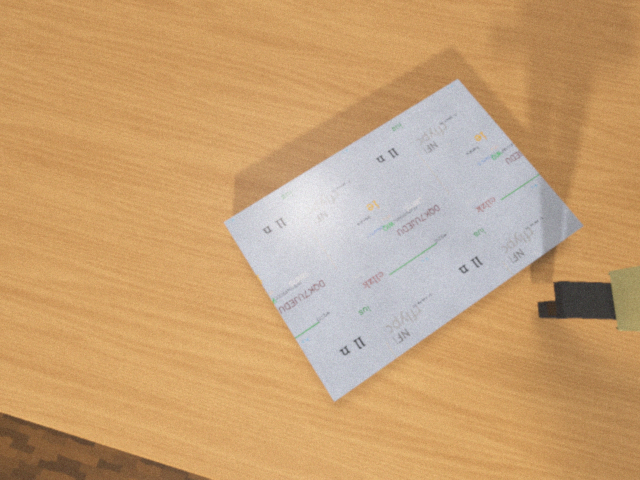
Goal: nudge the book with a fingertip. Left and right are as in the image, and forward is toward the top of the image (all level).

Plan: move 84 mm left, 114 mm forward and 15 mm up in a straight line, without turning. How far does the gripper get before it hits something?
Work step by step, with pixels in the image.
Path of the gripper's tip: [549, 310] to [420, 147]
Height above the table: 13 mm to 28 mm
After 25 mm, a finger hits the book at [519, 271].
Answer: About 25 mm
